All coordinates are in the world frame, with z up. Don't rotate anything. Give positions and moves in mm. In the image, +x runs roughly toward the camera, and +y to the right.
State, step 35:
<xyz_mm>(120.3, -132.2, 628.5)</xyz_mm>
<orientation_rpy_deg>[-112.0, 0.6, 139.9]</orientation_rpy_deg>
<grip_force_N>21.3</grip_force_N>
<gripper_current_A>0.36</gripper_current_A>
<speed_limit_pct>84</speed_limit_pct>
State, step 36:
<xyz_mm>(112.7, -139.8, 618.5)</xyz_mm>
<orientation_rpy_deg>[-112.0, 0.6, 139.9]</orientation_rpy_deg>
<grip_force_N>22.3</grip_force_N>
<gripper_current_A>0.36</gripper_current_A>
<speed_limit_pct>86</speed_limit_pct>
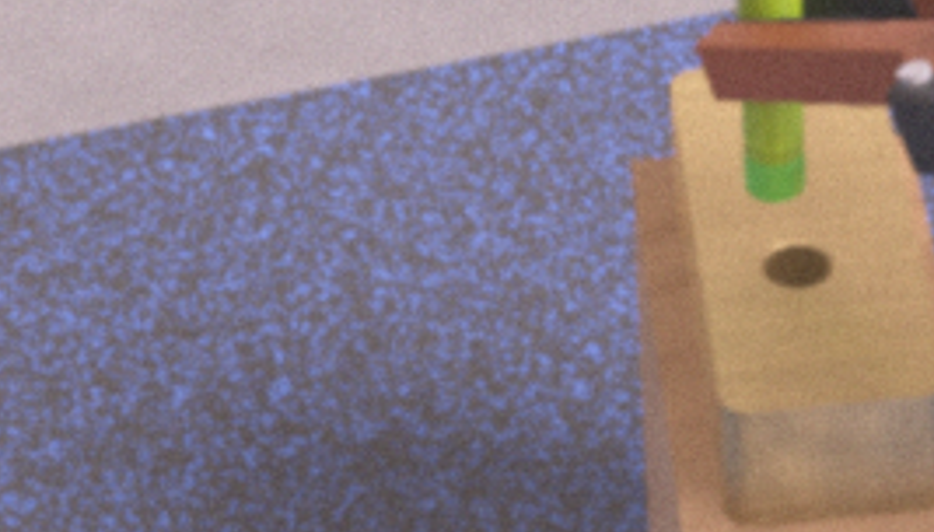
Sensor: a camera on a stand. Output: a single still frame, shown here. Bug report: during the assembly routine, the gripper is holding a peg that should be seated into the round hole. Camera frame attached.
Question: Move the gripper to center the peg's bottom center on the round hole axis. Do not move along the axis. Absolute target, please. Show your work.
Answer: Now at (112.7, -139.8, 618.5)
Move by (4.7, 2.8, 0.0)
x: 112.7 + 4.7 = 117.4
y: -139.8 + 2.8 = -137.0
z: 618.5 + 0.0 = 618.5
Final answer: (117.4, -137.0, 618.5)

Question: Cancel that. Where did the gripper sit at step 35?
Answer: (120.3, -132.2, 628.5)

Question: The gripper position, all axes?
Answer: (112.7, -139.8, 618.5)
